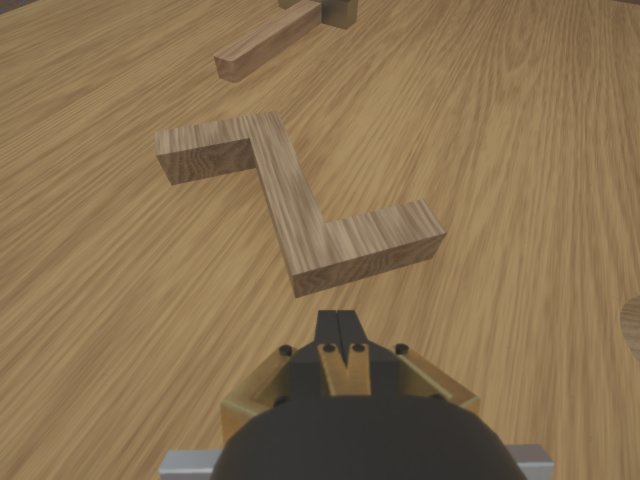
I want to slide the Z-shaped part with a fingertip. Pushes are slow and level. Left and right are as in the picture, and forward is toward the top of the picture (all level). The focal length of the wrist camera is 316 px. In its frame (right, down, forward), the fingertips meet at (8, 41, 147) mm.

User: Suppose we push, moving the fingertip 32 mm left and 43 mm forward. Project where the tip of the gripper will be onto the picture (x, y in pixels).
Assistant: (274, 250)

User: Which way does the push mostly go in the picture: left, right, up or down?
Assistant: up

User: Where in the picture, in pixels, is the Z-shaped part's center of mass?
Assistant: (285, 191)

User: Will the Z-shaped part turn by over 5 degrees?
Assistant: Yes

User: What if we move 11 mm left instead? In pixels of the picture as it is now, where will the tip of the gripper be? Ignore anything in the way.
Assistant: (311, 328)

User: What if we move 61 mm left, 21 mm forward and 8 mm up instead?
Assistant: (209, 279)

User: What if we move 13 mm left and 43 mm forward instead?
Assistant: (309, 250)
